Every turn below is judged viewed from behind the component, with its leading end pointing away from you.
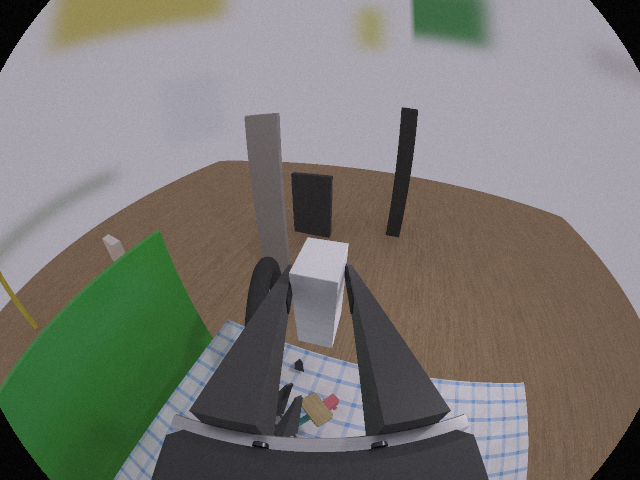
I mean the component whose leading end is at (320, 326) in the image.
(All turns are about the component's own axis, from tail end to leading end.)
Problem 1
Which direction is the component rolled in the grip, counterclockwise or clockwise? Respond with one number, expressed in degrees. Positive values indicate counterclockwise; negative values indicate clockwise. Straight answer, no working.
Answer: -15
